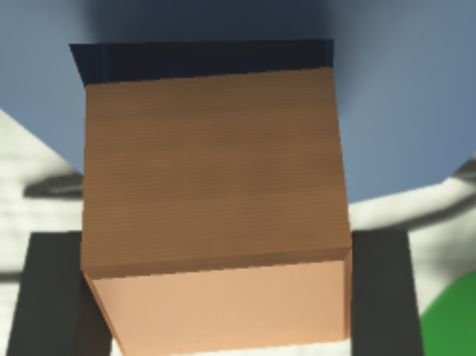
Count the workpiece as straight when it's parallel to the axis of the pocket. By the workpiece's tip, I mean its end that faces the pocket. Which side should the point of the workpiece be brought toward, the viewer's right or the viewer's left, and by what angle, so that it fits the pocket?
The viewer's right, 2°

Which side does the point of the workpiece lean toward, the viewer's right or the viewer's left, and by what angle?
The viewer's left, 2°

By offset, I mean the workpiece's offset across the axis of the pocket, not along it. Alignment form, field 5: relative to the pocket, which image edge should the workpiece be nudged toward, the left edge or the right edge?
Left edge

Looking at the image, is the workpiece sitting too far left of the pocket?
No

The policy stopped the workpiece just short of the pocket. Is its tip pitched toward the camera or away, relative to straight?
Its tip is pitched away from the camera.

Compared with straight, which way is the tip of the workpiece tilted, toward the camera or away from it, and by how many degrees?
Away from the camera, 7°

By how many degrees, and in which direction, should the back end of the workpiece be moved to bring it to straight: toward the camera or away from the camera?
7°, away from the camera
